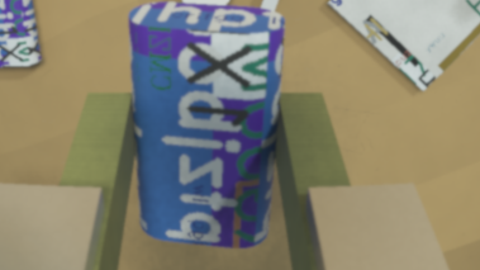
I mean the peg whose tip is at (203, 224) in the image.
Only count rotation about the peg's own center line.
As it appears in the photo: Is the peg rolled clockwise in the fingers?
yes
